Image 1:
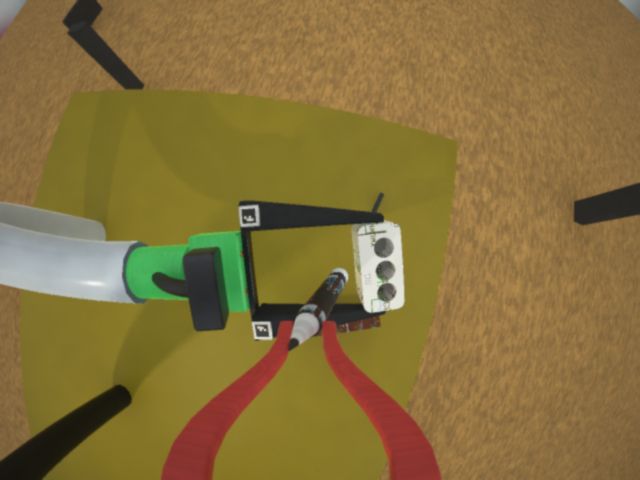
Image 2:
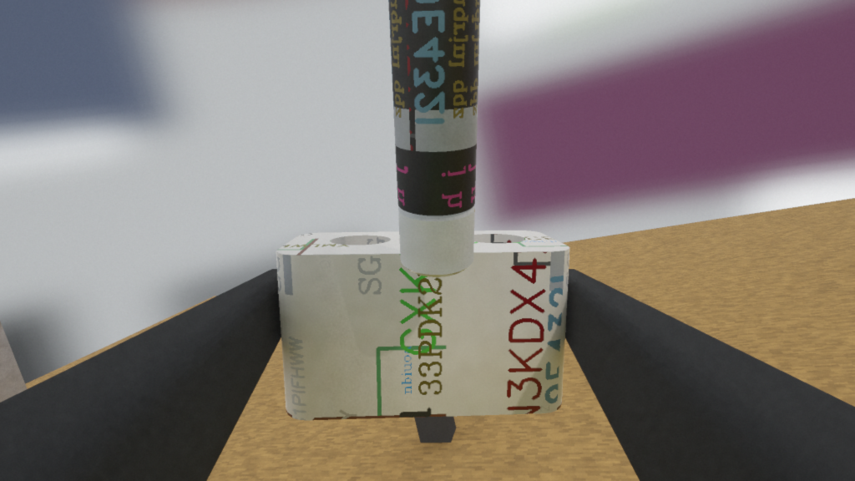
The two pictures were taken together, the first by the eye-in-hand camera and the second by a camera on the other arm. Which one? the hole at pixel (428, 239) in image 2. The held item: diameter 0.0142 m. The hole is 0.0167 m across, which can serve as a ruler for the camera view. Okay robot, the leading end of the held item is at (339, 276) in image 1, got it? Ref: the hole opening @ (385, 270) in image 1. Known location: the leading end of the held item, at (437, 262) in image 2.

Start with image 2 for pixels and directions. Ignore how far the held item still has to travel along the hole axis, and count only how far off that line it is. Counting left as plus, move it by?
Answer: 2.0 mm
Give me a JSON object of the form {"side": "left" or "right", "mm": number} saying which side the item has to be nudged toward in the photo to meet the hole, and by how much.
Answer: {"side": "left", "mm": 2.0}
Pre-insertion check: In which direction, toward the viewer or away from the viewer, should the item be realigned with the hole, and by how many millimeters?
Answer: Away from the viewer, 37.8 mm
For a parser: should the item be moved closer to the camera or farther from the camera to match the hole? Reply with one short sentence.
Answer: It should be moved farther from the camera.
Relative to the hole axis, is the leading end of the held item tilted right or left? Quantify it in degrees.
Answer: right, 1 deg
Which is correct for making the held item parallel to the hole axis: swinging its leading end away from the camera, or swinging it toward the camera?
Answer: toward
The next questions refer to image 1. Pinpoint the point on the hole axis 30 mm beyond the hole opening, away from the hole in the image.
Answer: (395, 280)
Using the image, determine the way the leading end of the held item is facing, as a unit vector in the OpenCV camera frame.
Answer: [0.24, -0.13, 0.96]
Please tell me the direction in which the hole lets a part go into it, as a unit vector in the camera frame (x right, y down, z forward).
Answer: [-0.01, -0.13, 0.99]
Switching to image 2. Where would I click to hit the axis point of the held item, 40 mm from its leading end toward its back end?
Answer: (434, 36)
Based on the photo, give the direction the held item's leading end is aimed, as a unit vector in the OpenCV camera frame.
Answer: [0.02, 0.91, 0.41]
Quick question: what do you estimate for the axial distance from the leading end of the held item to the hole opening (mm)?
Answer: 1.6 mm
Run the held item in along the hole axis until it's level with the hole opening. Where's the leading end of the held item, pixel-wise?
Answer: (437, 270)
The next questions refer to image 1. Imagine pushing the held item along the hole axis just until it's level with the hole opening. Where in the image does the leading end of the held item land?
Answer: (339, 275)
